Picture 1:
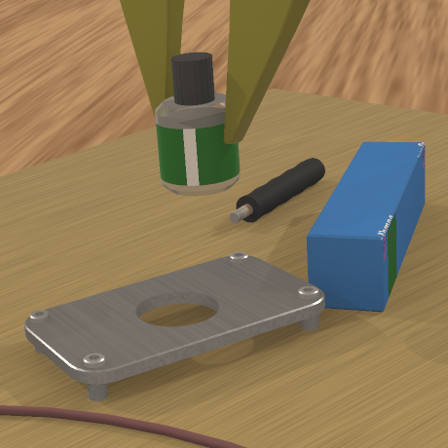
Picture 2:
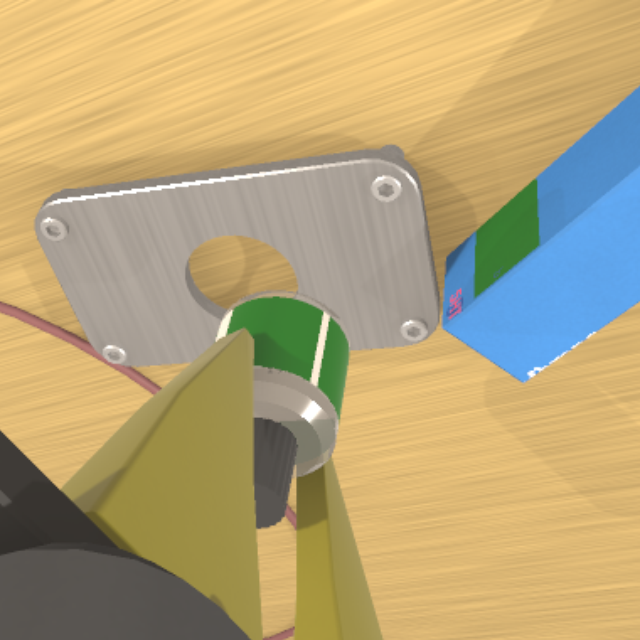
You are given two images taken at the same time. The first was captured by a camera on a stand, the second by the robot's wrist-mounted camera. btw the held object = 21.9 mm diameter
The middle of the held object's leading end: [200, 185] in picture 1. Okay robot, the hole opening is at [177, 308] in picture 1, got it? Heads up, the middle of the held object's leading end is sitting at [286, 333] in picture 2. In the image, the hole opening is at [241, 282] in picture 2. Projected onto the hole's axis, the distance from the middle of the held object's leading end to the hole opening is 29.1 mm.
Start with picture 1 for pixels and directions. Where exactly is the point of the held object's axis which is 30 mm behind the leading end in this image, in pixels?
[193, 80]
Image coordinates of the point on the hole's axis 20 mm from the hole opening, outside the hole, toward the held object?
[171, 240]
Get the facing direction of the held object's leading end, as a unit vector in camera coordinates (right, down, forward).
[0.12, 0.93, 0.34]
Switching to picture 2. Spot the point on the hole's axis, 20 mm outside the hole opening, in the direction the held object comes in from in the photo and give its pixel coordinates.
[221, 350]
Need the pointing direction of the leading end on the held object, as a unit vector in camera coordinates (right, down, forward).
[0.16, -0.72, 0.68]
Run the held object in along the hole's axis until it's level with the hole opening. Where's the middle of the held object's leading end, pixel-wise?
[309, 230]
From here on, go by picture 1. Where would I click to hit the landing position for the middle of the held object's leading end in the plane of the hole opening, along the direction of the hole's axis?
[207, 281]
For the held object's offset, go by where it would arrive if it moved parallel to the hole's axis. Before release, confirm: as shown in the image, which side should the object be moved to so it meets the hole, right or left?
Left
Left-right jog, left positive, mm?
9.1 mm
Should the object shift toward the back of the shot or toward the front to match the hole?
Toward the front
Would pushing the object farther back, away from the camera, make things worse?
Yes
